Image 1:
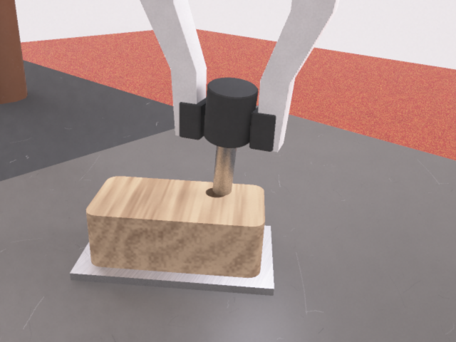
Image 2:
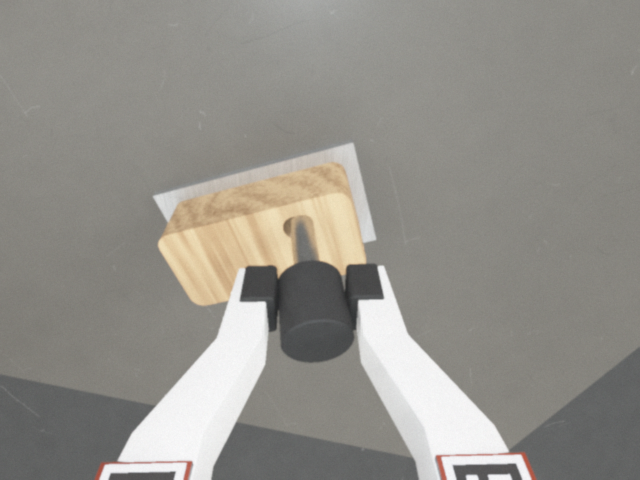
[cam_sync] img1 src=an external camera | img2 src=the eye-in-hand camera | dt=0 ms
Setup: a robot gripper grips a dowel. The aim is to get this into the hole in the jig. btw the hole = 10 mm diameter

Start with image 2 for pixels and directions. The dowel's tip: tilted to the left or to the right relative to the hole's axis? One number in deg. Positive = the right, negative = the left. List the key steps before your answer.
Tip at (301, 224)
50 mm back along its center line: (317, 339)
If it were straight, that would be at (299, 325)
The difference has a component of 18.4 px to the right
At about 3.63 px/mm, that's 18.4 / 3.63 = 5.1 mm
Its tail end leans asin(5.1 / 50) = 6° that way, so its tip points to the left
Answer: -6
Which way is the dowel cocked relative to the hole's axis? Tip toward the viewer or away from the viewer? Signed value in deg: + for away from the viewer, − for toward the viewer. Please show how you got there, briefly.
If it were straight, the dowel would be seen about 33° from end-on
It's seen about 41° from end-on
Its tail end leans 41 - 33 = 8° away from the viewer, so its tip points toward the viewer
Answer: -8
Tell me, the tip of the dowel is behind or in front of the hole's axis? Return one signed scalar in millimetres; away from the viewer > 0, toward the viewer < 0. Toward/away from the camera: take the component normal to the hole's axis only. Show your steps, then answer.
Image 2: tip at (301, 224), hole at (296, 227)
Image 1: tip at (222, 189), hole at (216, 192)
Let g be the gap along the axis, d the offset away from image 2's camera, and s the offset to the right in image 2
s ≈ 1.9 mm
In image 2 it looks -1.4 mm out along the axis: 0.55 g + 0.83 d - 0.01 s = -1.4
In image 1 it looks 1.4 mm out along the axis: 0.88 g - 0.43 d - 0.18 s = 1.4
Solving: g = 0.9 mm, d = -2.2 mm
Answer: -2.2
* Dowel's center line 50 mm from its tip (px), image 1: (232, 89)
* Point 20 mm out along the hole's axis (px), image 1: (217, 152)
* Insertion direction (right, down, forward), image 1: [-0.04, 0.92, 0.40]
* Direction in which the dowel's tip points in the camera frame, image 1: [-0.09, 0.84, 0.53]
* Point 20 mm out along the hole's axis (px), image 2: (294, 261)
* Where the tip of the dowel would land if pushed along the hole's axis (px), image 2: (301, 222)
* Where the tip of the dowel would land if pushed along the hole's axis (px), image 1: (222, 191)
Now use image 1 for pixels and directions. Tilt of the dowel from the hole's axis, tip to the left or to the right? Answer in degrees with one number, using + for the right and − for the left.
-3
